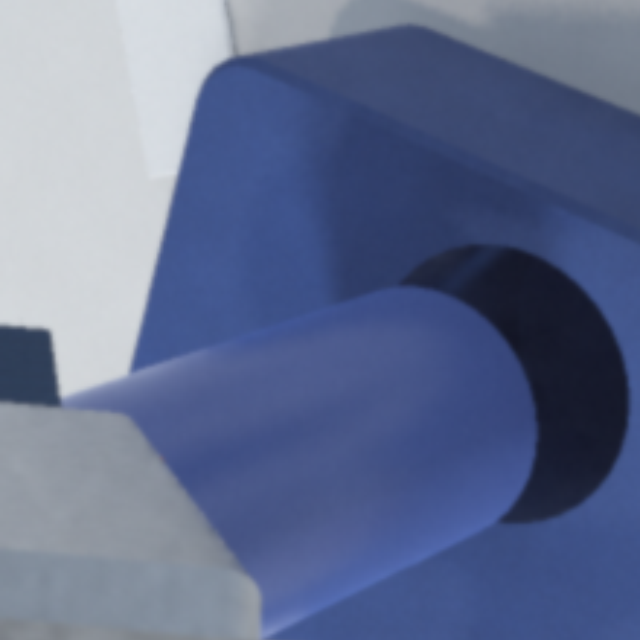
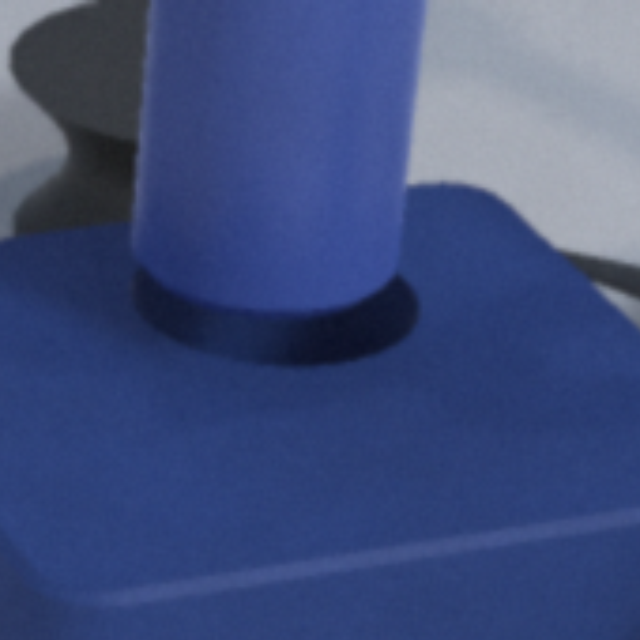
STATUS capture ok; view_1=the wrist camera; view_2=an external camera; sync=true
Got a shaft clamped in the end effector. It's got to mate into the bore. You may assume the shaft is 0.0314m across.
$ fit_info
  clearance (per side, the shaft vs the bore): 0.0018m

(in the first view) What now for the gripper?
Shift the shaft 0.0056 m towards the camera. Then guide it straight in.
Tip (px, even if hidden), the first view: (427, 410)
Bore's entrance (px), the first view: (494, 385)
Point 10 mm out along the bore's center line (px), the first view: (448, 404)
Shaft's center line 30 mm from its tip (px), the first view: (278, 472)
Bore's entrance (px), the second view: (275, 298)
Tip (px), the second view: (262, 265)
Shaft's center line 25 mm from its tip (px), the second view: (282, 63)
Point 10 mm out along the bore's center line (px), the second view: (282, 220)
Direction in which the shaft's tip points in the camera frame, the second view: [-0.05, 0.76, 0.64]
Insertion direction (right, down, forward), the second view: [-0.05, 0.76, 0.64]
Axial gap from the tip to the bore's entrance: 0.0066 m
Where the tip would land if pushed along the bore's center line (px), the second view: (257, 317)
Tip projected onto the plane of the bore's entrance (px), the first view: (457, 398)
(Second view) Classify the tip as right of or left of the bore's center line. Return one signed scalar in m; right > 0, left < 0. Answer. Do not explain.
-0.0018
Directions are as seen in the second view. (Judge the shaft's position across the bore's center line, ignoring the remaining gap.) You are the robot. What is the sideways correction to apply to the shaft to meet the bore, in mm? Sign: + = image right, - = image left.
+1.8 mm
